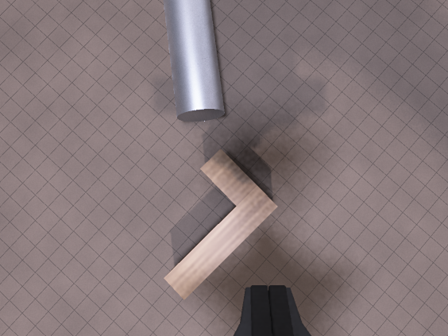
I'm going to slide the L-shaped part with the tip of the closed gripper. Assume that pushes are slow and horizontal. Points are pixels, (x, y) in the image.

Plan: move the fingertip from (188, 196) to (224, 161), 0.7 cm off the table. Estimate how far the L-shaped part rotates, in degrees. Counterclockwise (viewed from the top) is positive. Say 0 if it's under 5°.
-25
